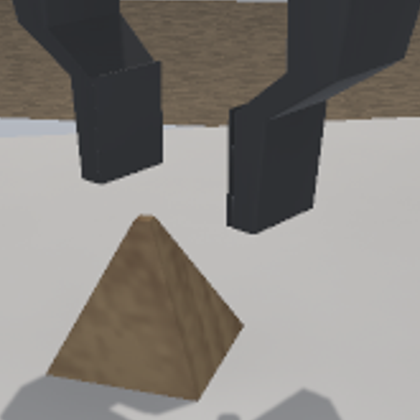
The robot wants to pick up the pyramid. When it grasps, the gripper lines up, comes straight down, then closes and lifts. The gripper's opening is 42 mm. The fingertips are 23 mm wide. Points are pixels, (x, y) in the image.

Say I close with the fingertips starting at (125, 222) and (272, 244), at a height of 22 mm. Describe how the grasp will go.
The fingers miss it, and close on air.
